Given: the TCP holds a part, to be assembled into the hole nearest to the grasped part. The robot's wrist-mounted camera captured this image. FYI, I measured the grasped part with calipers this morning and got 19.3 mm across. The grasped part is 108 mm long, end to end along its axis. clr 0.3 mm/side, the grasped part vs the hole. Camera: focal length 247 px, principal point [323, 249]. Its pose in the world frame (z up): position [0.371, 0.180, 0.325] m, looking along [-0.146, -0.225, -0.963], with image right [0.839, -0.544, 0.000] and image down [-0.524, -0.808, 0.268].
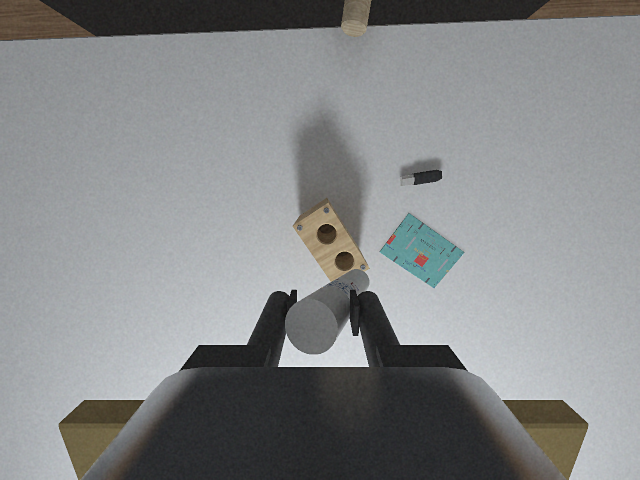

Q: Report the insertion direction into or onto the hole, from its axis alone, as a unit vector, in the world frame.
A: [0.00, 0.00, -1.00]

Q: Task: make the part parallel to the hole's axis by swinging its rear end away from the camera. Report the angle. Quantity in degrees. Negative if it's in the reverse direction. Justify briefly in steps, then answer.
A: Tip at [356, 281]
50 mm back along its center line: [343, 294]
If it were straight, that would be at [368, 316]
The difference has a component of 24.5 px towards the camera
At about 1.58 px/mm, that's 24.5 / 1.58 = 15.5 mm
Its rear end leans asin(15.5 / 50) = 18° that way, so its tip points away from the camera
Answer: 18

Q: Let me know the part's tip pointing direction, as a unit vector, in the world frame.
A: [0.10, -0.35, -0.93]

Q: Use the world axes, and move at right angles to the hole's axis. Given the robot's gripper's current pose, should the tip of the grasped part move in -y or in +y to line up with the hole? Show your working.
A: Move right ≈ -5.2 mm, along [0.96, -0.27, 0.00]
Move away from the camera ≈ 5.8 mm, along [-0.27, -0.96, 0.00]
y: -5.2 × -0.27 + 5.8 × -0.96 = -4.2 mm
Answer: -y

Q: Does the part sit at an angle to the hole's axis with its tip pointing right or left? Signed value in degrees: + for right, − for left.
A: 11

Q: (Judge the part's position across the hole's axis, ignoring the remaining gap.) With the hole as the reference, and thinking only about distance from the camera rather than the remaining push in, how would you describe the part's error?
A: Closer to the camera than the target

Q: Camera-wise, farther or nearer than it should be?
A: Nearer

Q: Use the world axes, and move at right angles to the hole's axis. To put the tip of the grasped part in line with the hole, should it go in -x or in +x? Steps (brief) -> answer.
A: Move right ≈ -5.2 mm, along [0.96, -0.27, 0.00]
Move away from the camera ≈ 5.8 mm, along [-0.27, -0.96, 0.00]
x: -5.2 × 0.96 + 5.8 × -0.27 = -6.6 mm
Answer: -x

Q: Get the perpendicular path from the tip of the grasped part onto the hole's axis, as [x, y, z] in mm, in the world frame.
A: [-6.6, -4.1, 0.0]
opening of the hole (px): [344, 260]
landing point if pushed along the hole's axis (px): [347, 254]
